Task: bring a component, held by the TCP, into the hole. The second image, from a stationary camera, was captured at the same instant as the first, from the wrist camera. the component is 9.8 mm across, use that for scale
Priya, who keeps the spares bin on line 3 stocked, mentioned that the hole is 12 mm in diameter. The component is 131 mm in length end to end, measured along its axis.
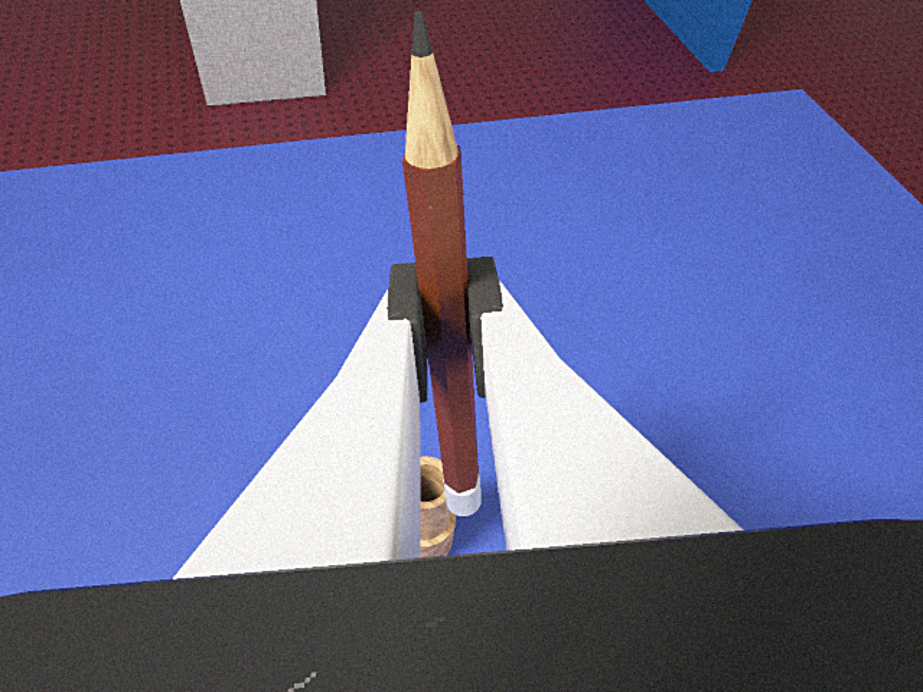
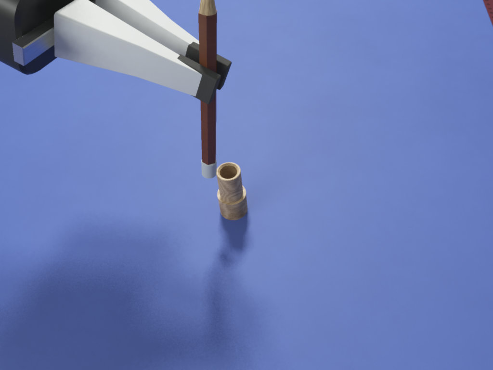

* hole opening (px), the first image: [426, 480]
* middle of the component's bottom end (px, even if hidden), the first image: [463, 502]
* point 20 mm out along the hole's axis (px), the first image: [428, 447]
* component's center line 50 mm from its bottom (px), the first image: [453, 391]
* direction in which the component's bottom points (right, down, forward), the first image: [0.05, 0.67, 0.74]
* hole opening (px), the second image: [228, 171]
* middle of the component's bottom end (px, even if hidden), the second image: [209, 174]
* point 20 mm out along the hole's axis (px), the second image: [225, 150]
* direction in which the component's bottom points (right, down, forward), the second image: [-0.05, 0.69, 0.72]
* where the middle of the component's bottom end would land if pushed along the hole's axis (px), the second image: [210, 178]
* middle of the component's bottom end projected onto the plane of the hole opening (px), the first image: [462, 509]
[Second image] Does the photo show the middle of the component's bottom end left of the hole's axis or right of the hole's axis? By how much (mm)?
left, 13 mm
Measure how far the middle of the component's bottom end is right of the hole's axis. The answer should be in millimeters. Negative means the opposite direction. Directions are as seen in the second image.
-13
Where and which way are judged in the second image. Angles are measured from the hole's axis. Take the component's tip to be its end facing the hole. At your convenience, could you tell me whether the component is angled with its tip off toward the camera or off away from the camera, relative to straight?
Toward
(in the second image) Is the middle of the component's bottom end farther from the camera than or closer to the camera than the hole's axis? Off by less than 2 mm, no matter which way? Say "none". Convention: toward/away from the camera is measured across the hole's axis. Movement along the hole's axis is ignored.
closer
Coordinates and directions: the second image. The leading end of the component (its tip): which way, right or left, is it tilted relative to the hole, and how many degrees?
Left, 8°
